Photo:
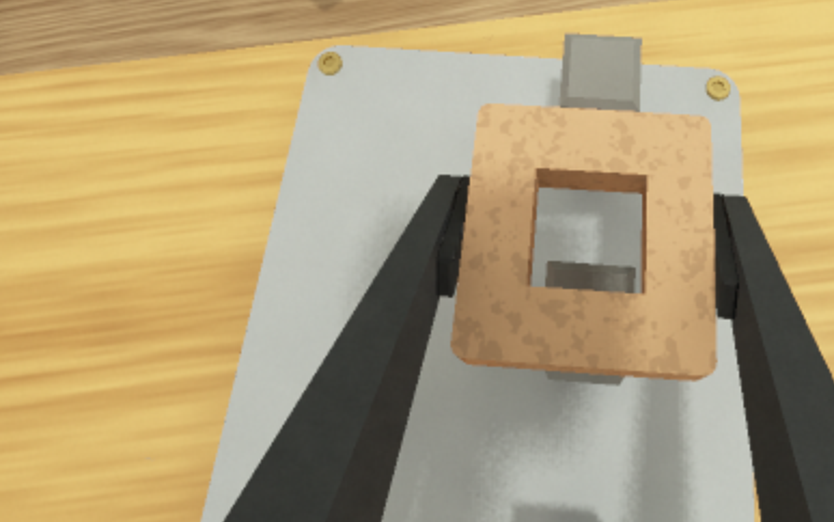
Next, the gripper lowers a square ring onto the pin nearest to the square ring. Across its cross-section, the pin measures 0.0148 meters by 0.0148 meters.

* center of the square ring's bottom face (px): (587, 244)
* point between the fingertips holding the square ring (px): (590, 199)
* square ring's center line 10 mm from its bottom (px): (588, 230)
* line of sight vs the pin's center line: 7°
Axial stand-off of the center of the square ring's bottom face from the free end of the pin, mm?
Can't tell exactly from nearly end-on: roughly 8 to 24 mm. A side view would help.
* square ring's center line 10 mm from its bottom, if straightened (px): (588, 230)
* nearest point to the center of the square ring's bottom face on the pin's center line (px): (589, 300)
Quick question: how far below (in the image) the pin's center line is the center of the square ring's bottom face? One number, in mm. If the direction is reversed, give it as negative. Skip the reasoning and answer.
-8.1
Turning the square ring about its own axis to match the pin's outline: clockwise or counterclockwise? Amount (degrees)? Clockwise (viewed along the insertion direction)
0°
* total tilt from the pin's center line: 0°
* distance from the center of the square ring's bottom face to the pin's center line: 8.1 mm
